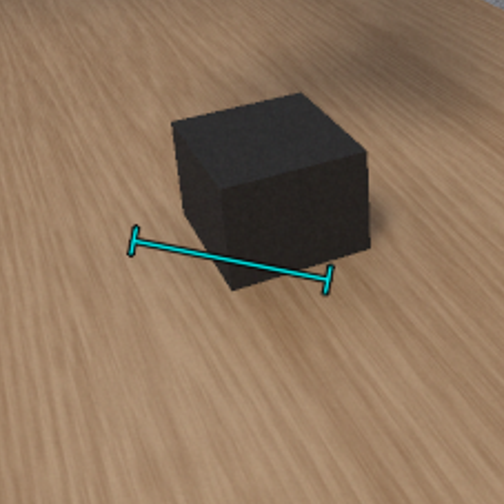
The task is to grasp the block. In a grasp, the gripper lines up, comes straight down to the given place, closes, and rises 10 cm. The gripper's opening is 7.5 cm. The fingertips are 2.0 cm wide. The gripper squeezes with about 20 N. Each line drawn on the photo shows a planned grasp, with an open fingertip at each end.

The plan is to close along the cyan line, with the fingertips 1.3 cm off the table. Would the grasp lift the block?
No
